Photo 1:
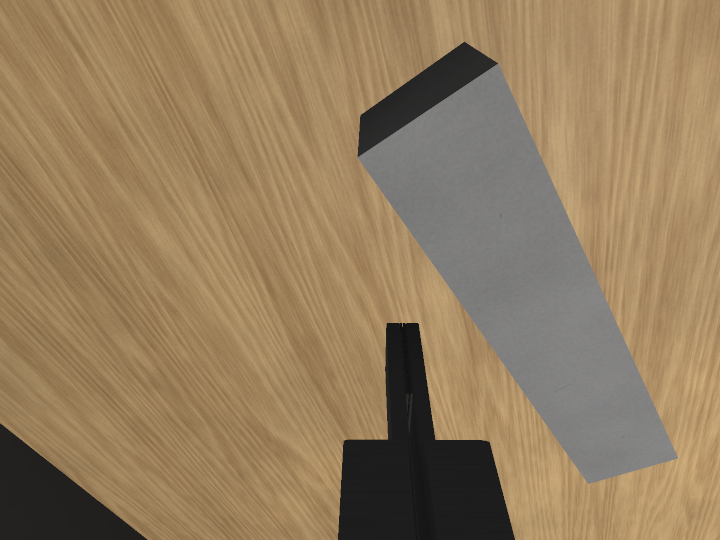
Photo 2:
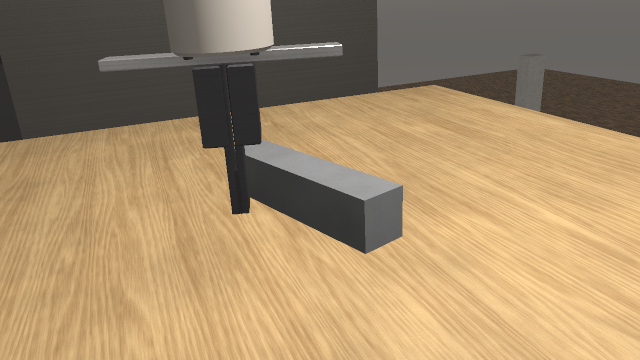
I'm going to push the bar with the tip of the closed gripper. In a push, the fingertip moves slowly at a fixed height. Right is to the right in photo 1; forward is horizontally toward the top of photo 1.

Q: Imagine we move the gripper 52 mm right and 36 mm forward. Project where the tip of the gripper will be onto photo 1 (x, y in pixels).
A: (598, 255)

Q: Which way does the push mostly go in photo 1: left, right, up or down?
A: right

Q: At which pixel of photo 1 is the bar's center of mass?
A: (538, 307)

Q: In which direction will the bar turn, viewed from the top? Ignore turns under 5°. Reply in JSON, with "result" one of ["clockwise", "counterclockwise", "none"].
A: {"result": "clockwise"}
